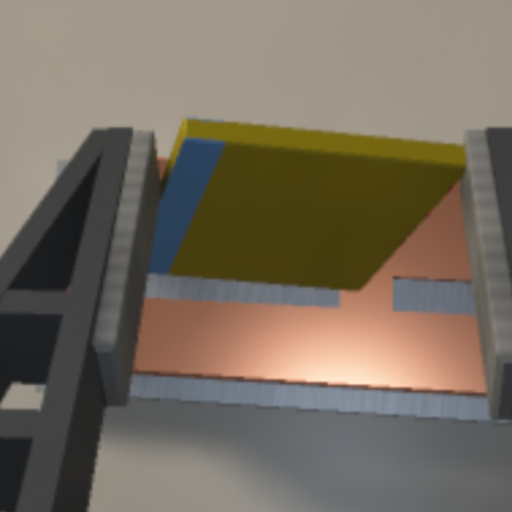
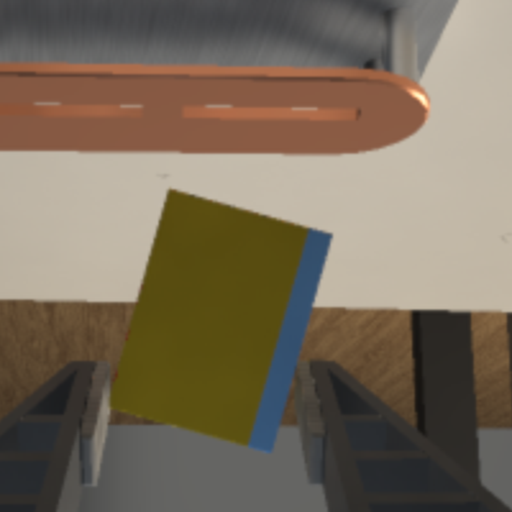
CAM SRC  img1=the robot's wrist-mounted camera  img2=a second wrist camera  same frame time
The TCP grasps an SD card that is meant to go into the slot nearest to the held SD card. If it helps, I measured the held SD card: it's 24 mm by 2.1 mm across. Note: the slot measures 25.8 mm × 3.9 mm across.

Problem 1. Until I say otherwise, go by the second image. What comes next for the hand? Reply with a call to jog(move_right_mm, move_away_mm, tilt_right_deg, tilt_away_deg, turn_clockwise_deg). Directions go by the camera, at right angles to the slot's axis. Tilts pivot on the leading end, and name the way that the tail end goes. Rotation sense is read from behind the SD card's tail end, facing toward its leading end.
jog(3.3, 1.0, 17, -11, 2)
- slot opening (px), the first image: (229, 285)
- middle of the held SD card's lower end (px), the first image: (247, 273)
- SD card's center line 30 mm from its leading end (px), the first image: (322, 152)
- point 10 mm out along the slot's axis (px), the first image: (221, 272)
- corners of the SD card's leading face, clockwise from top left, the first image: (134, 253), (358, 273), (359, 292), (133, 273)
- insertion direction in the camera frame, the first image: [0.15, 0.33, 0.93]
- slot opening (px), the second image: (271, 113)
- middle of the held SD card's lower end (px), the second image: (250, 211)
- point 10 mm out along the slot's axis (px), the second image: (273, 178)
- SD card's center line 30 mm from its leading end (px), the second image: (193, 416)
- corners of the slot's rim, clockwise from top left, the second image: (182, 106), (362, 108), (357, 120), (182, 117)
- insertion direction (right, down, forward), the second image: [-0.01, -0.98, 0.22]
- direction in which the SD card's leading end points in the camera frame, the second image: [0.27, -0.96, 0.02]
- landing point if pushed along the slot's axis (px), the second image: (249, 111)
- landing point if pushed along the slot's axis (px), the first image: (257, 292)
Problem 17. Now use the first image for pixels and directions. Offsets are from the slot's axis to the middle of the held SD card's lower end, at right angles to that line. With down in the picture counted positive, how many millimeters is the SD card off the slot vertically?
1 mm
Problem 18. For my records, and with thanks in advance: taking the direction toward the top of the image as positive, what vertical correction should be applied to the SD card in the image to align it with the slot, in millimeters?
+1 mm
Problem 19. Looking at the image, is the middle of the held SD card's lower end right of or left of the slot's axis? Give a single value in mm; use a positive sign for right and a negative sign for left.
3
